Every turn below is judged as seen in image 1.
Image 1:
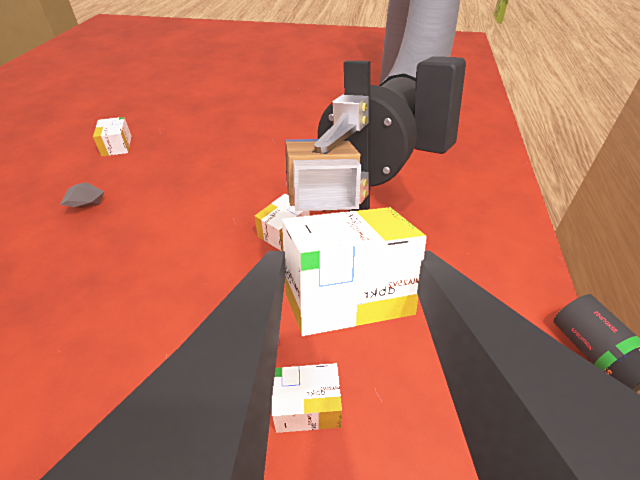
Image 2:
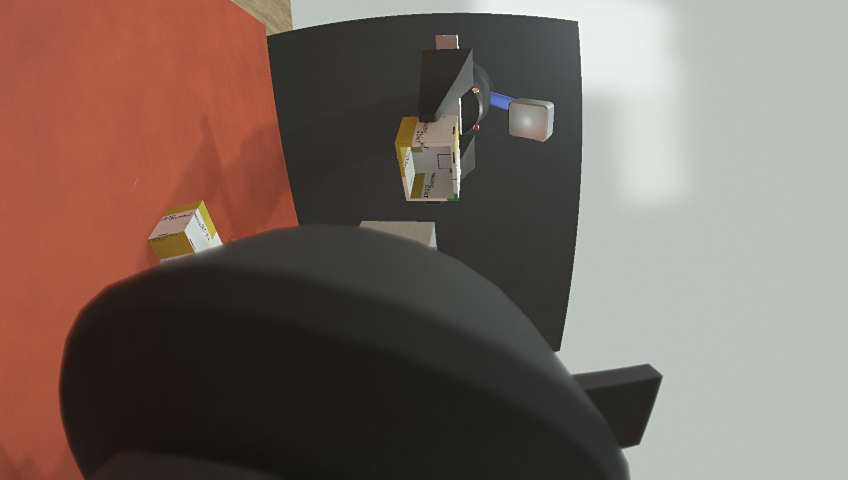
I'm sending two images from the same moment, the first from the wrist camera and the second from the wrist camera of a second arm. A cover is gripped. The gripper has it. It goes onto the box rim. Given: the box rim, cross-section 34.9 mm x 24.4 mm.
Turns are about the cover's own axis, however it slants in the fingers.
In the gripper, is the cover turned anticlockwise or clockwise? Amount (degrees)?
0°
